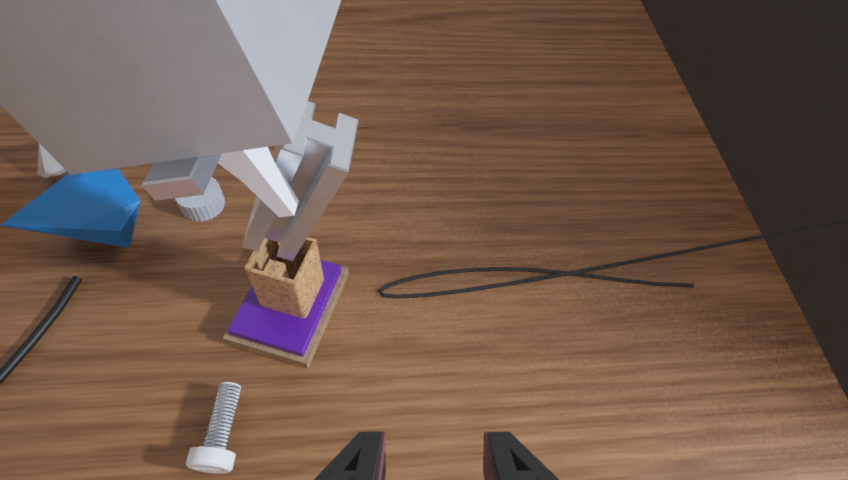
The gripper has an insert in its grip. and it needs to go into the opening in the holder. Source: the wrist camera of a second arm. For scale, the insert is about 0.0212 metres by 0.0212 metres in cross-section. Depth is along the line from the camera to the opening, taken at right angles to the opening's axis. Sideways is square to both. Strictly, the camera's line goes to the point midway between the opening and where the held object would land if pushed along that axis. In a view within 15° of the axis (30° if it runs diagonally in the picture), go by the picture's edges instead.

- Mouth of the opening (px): [281, 253]
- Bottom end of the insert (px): [272, 232]
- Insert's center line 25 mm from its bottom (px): [285, 206]
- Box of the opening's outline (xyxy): [248, 230, 312, 278]
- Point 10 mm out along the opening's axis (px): [277, 241]

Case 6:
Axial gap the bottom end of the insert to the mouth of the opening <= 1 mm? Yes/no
No
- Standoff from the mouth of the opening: 18 mm
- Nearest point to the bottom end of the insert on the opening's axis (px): [274, 230]

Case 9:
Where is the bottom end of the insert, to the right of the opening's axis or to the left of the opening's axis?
Left

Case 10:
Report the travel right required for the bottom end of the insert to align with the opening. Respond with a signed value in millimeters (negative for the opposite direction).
1

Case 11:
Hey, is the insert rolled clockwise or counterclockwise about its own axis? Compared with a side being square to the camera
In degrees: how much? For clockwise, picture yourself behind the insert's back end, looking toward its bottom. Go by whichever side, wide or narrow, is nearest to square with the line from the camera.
10.4 degrees counterclockwise

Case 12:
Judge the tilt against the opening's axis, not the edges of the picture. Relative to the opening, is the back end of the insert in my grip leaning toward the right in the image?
Yes

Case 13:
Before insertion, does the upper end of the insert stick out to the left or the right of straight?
right

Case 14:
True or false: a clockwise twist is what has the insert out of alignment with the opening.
False

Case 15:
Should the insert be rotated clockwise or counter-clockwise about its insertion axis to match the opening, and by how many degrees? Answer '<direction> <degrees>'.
clockwise 12.6

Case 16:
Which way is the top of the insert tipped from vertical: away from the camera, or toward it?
toward

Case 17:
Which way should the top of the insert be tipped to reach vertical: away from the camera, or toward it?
away
